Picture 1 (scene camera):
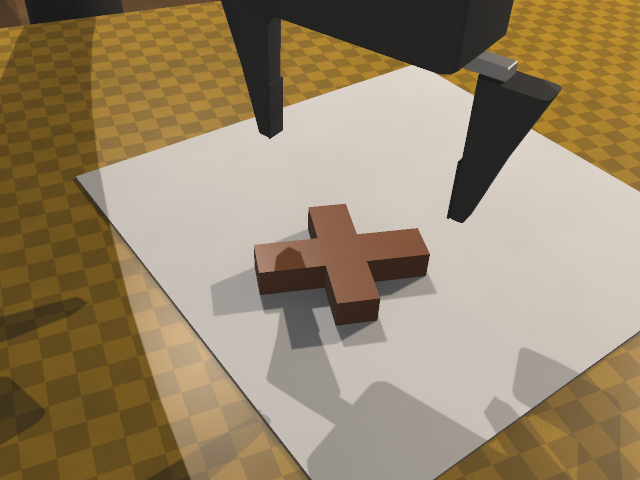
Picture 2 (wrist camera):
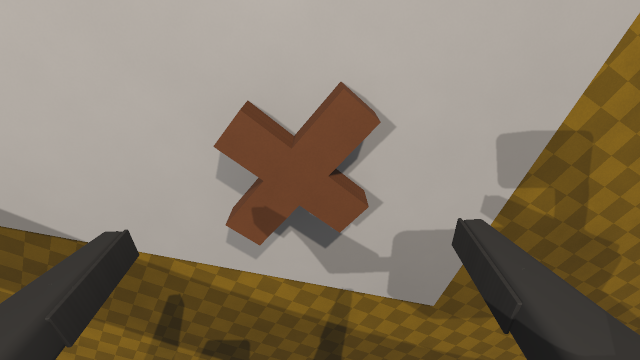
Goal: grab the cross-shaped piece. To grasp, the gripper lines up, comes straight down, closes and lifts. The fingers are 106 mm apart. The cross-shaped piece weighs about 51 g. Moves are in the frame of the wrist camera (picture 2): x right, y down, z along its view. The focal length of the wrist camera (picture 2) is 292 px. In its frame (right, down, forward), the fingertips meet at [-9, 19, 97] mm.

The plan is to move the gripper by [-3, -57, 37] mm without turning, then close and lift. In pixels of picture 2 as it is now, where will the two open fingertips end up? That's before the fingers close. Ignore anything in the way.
[178, 100] and [409, 91]

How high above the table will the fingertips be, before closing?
6 mm

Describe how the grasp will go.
A finger catches its edge, and pushes it aside.

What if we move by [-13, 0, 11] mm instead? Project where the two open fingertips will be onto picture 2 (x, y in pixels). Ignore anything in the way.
[119, 235] and [405, 226]
